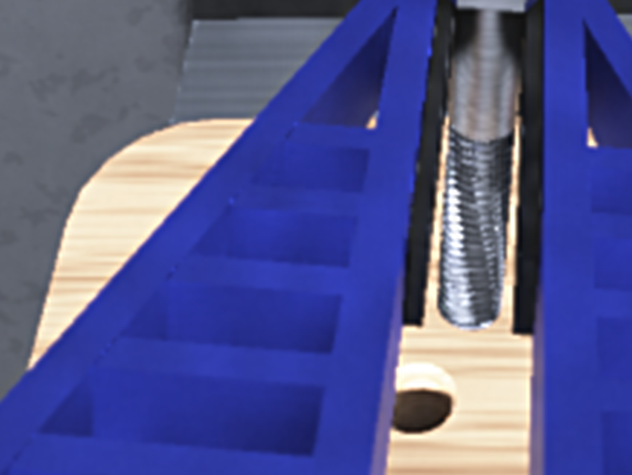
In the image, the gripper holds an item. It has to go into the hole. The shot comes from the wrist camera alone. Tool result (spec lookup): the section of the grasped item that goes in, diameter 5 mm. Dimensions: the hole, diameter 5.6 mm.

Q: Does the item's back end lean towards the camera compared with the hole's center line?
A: no
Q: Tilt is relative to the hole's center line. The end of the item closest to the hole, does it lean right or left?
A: It leans left.
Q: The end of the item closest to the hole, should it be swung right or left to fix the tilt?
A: It should be swung right.
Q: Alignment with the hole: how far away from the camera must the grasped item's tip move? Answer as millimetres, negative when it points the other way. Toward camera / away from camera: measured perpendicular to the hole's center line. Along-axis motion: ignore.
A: +1.1
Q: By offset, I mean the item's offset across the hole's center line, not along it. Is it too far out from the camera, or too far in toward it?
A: Too far in toward the camera, 1.1 mm.
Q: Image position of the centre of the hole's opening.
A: (416, 398)
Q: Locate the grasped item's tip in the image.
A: (469, 307)
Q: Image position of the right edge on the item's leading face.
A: (501, 305)
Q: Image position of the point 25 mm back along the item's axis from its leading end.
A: (487, 50)
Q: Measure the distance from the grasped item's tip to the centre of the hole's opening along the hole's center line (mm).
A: 11.2 mm
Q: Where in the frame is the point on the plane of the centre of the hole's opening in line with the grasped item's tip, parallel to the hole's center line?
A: (482, 399)
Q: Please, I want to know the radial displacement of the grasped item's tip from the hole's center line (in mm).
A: 5.1 mm
